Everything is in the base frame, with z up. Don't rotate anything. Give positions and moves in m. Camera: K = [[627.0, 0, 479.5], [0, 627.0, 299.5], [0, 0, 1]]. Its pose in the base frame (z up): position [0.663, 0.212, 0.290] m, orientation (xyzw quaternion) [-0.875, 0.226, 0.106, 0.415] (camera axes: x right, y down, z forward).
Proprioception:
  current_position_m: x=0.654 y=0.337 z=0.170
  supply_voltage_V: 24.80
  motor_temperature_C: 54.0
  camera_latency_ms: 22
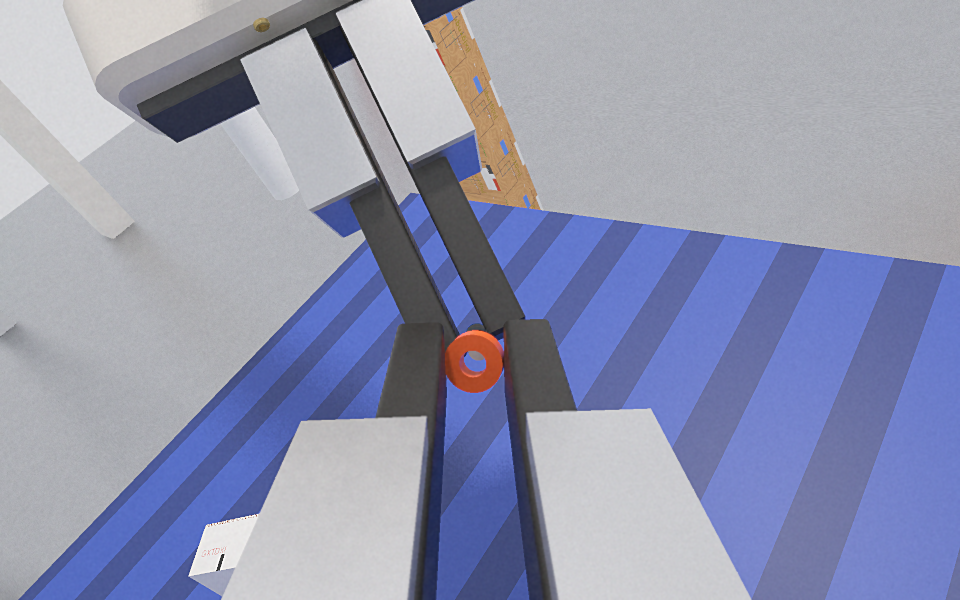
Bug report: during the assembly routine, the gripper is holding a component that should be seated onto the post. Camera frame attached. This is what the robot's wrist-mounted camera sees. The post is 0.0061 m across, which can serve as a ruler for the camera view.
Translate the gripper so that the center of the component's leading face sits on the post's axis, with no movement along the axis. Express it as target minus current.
x=0.001 y=0.001 z=0.001
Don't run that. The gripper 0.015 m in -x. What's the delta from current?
x=-0.015 y=0.000 z=0.000
